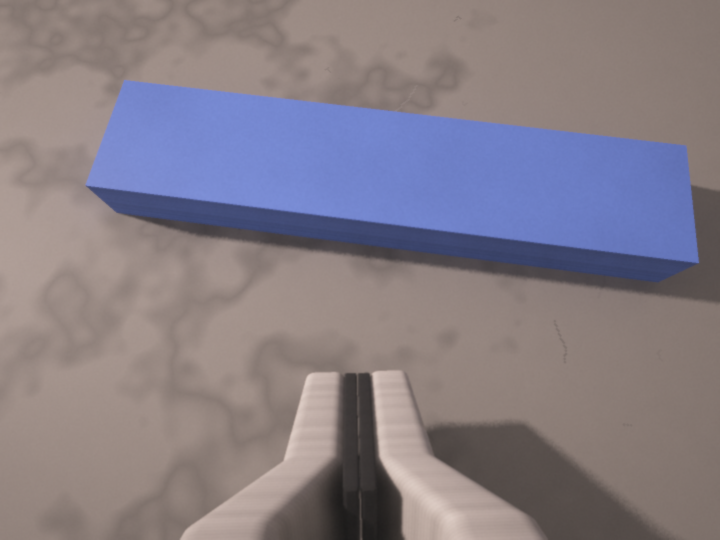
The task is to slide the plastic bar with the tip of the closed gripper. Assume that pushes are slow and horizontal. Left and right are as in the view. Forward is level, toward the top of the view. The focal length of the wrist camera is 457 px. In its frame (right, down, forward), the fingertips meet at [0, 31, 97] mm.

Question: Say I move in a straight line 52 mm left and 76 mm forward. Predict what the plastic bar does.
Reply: It slides, and turns clockwise by about 20° (seen from above).
